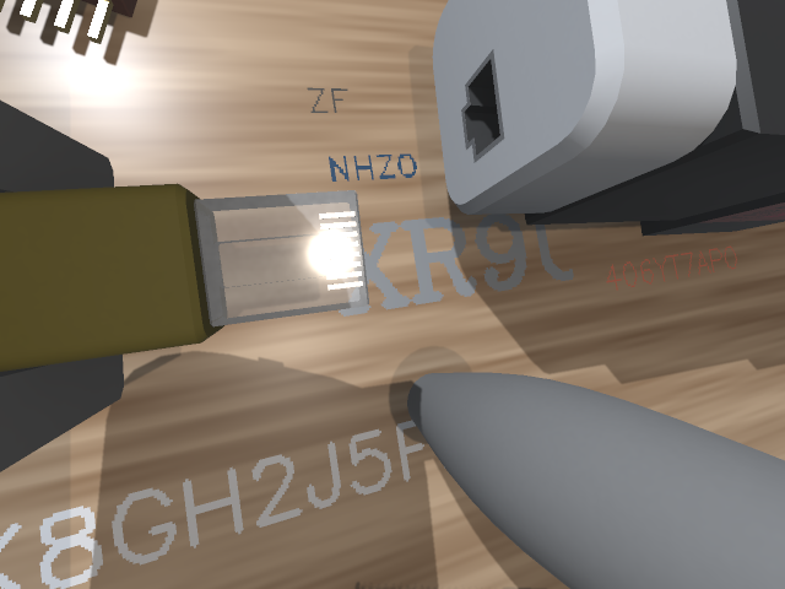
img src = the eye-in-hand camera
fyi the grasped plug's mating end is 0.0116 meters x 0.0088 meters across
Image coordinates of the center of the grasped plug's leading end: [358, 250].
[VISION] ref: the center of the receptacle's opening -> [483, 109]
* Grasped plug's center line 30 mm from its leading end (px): [29, 282]
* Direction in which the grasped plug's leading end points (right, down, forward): [0.96, -0.12, 0.24]
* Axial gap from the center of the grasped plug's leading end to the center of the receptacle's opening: 25.2 mm
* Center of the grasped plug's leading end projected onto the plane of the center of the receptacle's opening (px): [551, 240]
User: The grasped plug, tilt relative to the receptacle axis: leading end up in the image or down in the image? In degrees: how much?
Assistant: Up, 3.4°
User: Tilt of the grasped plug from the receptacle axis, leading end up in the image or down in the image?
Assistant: Up
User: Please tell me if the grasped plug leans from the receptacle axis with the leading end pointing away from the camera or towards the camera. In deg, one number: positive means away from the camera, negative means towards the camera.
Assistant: -2.4
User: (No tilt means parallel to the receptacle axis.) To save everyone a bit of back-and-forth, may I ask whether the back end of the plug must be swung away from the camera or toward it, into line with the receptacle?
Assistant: Toward
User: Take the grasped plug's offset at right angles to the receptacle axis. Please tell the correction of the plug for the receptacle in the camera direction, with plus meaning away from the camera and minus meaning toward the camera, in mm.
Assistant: +19.8 mm
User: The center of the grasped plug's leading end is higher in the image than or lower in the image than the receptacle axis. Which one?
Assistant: Lower
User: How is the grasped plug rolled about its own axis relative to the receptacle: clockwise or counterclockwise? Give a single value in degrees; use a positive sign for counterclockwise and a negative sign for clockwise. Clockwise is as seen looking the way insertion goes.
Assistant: -6.9
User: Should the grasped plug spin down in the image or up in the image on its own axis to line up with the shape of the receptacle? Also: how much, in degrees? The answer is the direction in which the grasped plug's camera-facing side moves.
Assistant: Up, 6.9°
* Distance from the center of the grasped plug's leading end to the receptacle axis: 26.6 mm
